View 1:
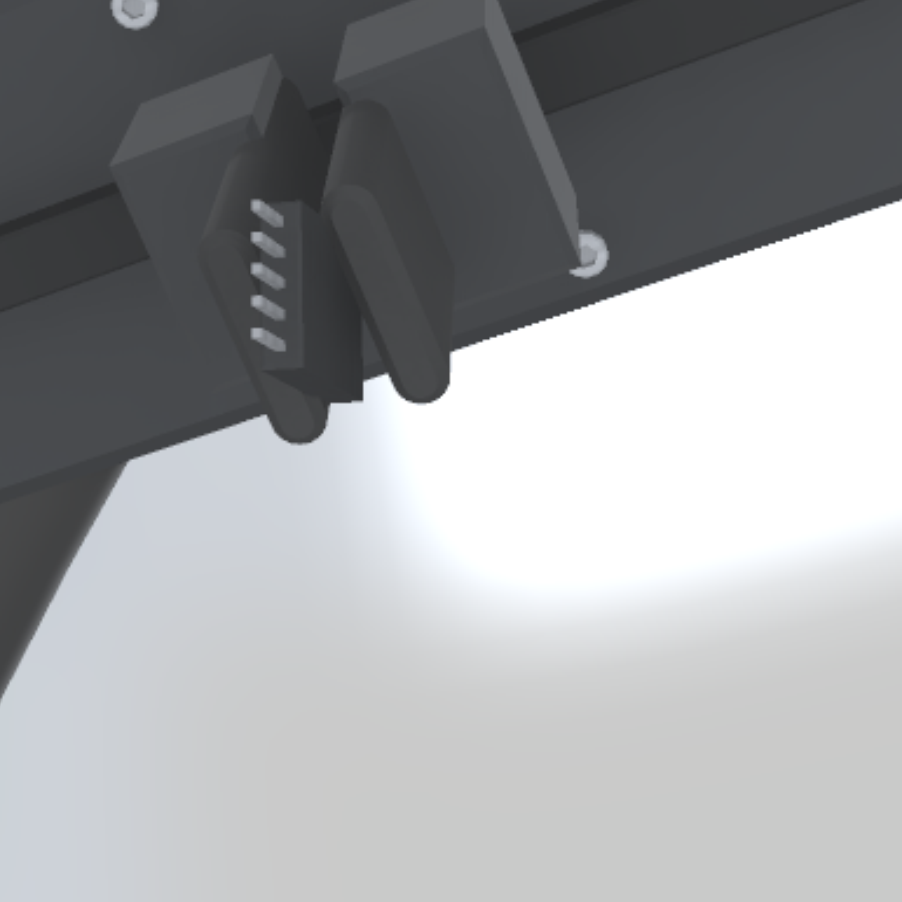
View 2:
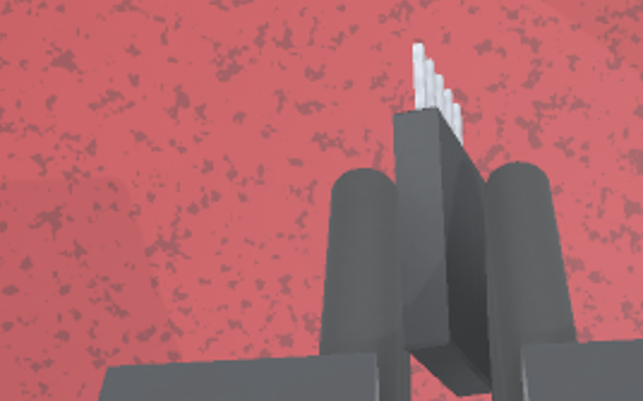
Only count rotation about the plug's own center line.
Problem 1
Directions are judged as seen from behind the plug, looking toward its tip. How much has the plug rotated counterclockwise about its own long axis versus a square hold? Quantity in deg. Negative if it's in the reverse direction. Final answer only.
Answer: 15

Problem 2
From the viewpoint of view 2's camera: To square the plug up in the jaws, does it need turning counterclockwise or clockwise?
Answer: Clockwise

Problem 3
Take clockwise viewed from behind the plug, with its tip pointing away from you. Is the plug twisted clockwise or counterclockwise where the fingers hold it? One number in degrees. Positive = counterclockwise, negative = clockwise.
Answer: 15

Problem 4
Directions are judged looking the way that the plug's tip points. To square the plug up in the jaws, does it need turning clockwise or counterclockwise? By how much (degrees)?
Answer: Clockwise, 15 degrees
